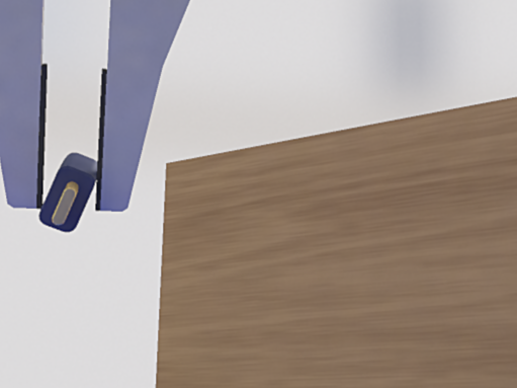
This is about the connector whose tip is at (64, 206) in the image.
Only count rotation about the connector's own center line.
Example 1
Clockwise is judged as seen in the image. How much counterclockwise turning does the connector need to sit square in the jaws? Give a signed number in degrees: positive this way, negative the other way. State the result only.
+20
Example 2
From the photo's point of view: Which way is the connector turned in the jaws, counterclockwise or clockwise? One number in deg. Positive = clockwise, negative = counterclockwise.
+20
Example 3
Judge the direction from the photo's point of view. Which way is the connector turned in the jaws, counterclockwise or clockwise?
clockwise
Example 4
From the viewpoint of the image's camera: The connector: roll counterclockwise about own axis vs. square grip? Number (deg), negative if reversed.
-20
